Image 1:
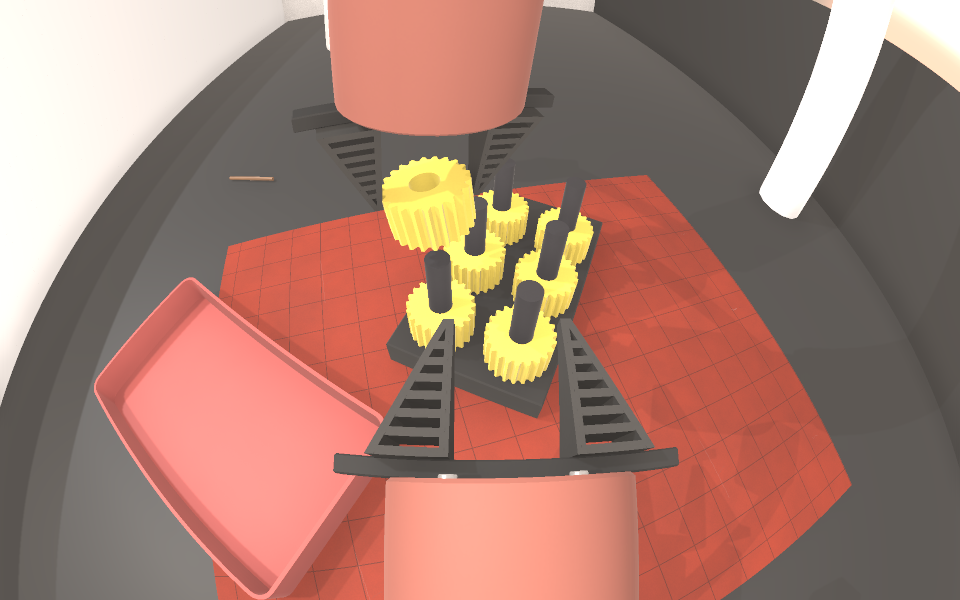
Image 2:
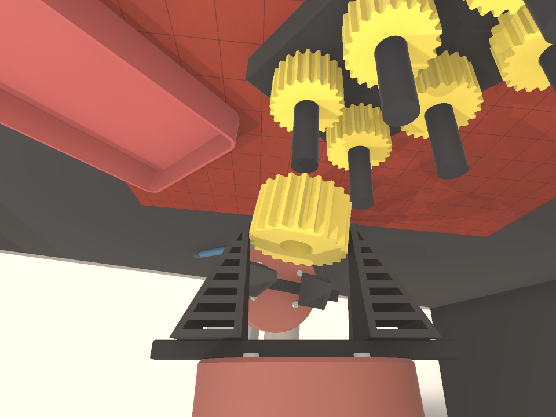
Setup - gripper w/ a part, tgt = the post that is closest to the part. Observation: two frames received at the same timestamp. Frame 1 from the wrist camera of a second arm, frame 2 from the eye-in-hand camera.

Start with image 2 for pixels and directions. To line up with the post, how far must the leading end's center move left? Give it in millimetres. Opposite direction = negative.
+0.6
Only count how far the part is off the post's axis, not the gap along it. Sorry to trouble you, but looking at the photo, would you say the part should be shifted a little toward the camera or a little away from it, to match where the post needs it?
away
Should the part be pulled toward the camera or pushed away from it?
pushed
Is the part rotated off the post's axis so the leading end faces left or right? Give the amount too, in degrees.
right, 6.8°
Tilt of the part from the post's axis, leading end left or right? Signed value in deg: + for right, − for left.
+6.8
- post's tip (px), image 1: [437, 258]
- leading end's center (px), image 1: [433, 220]
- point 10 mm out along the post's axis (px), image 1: [436, 244]
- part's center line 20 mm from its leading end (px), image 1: [425, 186]
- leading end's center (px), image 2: [304, 200]
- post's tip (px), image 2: [304, 165]
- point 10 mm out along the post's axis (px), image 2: [303, 183]
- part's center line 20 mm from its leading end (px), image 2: [297, 241]
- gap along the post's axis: 21.8 mm
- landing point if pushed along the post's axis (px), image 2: [305, 160]
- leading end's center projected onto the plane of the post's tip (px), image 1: [435, 252]
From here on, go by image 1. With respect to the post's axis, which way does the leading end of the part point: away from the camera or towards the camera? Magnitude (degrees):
away, 0.4°
